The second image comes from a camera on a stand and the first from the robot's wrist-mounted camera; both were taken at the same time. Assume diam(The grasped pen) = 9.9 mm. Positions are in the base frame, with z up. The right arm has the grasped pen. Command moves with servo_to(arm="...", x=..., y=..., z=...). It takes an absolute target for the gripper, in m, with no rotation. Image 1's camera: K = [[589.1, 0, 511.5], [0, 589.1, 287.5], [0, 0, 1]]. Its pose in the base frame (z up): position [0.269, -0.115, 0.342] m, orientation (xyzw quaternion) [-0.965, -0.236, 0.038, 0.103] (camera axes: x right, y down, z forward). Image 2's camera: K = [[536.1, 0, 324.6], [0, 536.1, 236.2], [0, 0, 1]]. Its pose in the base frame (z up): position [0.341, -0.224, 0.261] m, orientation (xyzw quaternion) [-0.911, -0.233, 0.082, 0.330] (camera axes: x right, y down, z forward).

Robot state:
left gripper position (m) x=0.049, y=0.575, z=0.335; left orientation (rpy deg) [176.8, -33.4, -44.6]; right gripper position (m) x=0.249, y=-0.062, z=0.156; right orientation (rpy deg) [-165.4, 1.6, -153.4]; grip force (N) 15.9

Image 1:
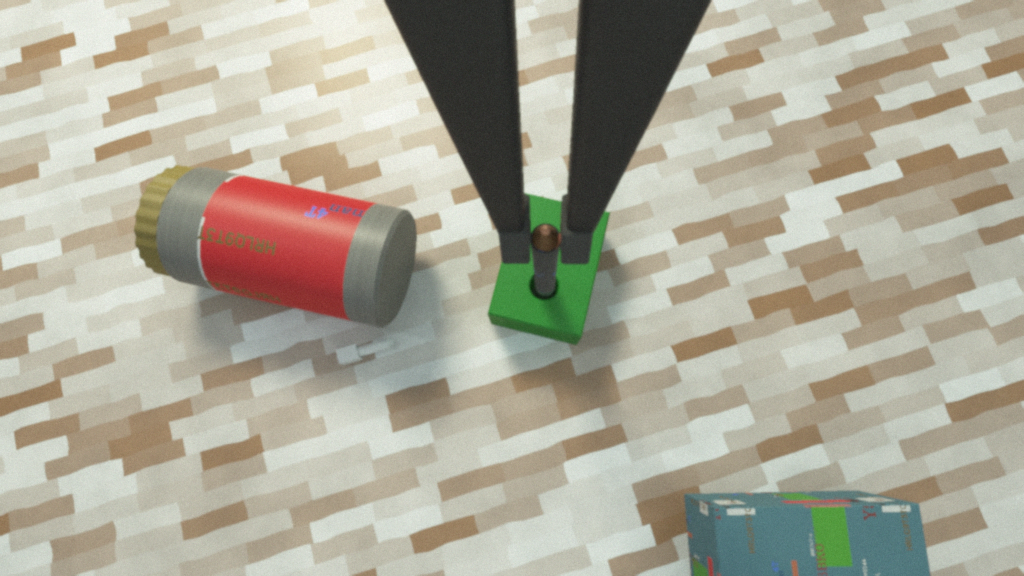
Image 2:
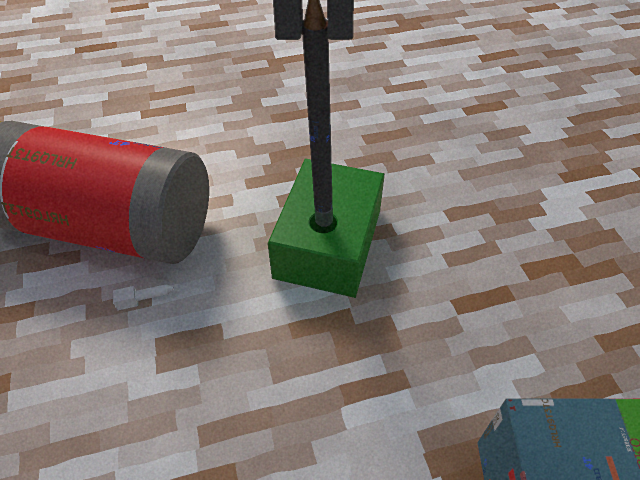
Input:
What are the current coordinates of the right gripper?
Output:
x=0.249, y=-0.062, z=0.156
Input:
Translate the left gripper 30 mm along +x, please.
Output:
servo_to(arm="left", x=0.079, y=0.575, z=0.335)
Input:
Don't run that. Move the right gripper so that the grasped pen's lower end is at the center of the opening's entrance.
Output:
servo_to(arm="right", x=0.248, y=-0.061, z=0.153)
